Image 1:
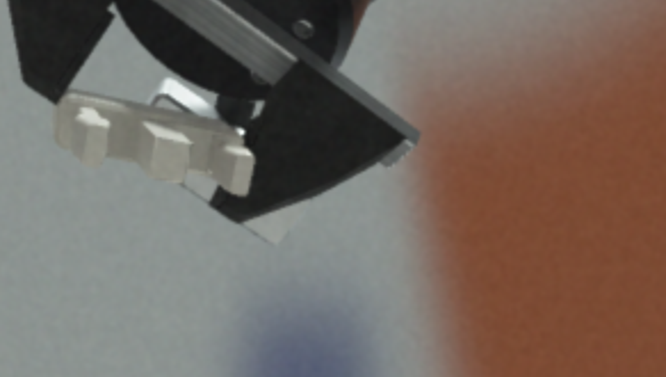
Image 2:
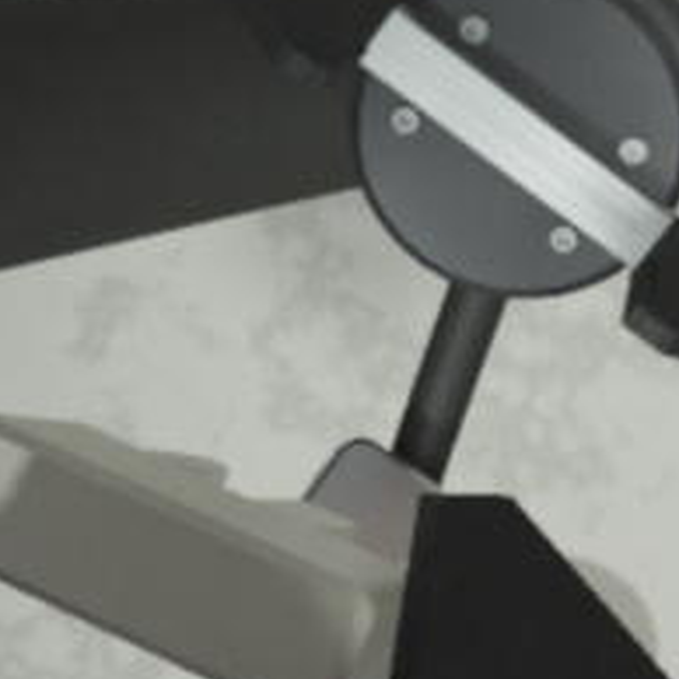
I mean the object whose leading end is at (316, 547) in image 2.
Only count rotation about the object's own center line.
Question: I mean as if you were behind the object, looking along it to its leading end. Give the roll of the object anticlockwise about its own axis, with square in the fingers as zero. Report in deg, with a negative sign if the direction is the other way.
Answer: -22
